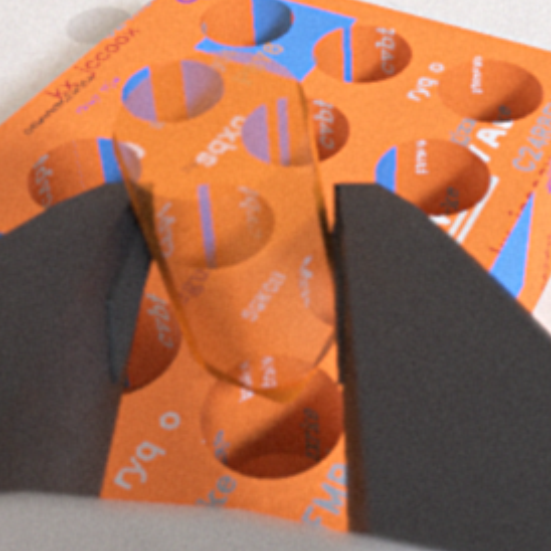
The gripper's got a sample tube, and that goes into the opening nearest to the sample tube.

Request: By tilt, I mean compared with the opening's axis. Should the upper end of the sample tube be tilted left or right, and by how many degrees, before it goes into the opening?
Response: Right, 6 degrees
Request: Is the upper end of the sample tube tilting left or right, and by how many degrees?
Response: Left, 6 degrees
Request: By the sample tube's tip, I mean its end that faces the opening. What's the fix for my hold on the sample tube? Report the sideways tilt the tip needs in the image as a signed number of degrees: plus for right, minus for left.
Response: -6°
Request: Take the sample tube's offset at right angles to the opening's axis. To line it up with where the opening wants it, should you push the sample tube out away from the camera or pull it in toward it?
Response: Push out
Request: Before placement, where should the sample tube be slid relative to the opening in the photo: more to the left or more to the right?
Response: It should be slid more to the left.
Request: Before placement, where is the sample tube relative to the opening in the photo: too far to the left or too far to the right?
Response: It's too far to the right.
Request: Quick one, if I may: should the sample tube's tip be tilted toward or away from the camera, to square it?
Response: Toward
